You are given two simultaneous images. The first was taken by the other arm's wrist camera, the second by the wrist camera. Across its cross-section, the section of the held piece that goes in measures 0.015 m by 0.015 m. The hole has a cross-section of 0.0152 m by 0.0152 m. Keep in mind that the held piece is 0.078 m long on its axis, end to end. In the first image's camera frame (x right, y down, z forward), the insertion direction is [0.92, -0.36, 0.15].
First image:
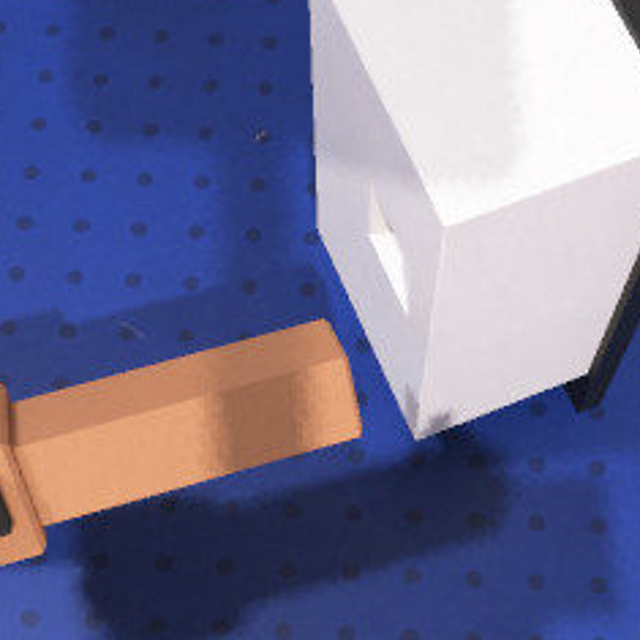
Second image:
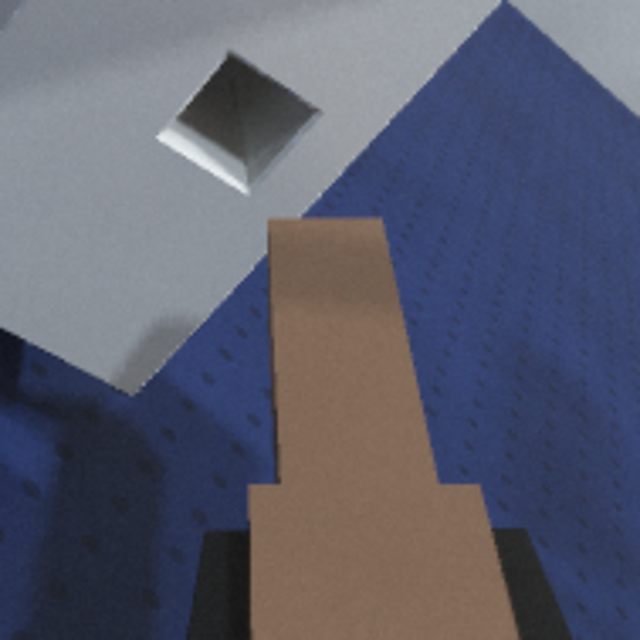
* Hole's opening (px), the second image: (240, 125)
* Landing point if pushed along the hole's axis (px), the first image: (426, 345)
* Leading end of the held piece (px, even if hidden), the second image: (322, 263)

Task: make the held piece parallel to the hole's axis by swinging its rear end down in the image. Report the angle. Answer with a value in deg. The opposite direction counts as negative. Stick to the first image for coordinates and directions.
5.3

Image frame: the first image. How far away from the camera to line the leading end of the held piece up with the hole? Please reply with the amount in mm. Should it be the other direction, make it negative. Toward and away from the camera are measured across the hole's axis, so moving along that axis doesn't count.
2.4

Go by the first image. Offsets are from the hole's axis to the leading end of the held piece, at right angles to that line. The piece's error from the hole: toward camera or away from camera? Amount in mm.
Toward camera, 2.4 mm.

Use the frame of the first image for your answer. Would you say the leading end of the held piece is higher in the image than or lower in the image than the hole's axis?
Lower
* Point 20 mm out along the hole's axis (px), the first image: (278, 292)
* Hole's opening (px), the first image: (389, 251)

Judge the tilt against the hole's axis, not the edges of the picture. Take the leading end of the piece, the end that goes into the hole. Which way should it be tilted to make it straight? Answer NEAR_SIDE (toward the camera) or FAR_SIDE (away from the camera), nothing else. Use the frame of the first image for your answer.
FAR_SIDE

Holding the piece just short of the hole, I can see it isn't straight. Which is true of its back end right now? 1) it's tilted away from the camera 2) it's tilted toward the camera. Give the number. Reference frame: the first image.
1
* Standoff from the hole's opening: 14.6 mm
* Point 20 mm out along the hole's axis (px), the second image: (253, 203)
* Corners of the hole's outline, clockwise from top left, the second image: (230, 55), (317, 114), (248, 190), (163, 136)
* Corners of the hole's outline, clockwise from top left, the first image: (372, 190), (409, 267), (405, 309), (370, 236)
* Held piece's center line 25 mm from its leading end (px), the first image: (199, 416)
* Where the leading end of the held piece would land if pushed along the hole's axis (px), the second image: (308, 204)
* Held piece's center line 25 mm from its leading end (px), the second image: (336, 376)
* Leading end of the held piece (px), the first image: (346, 375)

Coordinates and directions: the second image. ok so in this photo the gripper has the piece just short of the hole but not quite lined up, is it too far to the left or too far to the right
too far to the right
